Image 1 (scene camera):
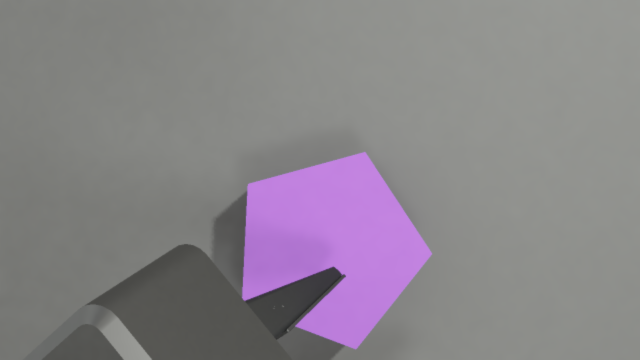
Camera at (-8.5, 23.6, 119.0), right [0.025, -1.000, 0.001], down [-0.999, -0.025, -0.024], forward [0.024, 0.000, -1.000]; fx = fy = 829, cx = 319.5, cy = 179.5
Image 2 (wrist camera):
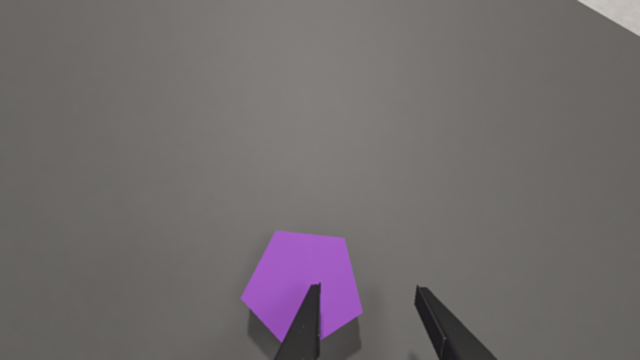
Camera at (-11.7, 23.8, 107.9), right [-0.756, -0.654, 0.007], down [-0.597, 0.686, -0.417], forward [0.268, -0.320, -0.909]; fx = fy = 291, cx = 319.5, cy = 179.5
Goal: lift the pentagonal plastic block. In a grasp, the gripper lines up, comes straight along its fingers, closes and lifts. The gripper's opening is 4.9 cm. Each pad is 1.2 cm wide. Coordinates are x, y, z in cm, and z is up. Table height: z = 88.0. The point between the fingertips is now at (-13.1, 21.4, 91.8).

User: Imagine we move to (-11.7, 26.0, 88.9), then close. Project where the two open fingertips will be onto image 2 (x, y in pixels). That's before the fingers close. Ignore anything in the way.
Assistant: (249, 344) and (335, 346)

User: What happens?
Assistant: A finger catches its edge, and pushes it aside.

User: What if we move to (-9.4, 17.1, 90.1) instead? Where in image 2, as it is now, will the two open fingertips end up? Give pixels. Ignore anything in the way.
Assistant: (321, 200) and (396, 202)

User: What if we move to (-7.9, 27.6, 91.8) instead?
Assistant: (160, 320) and (259, 323)
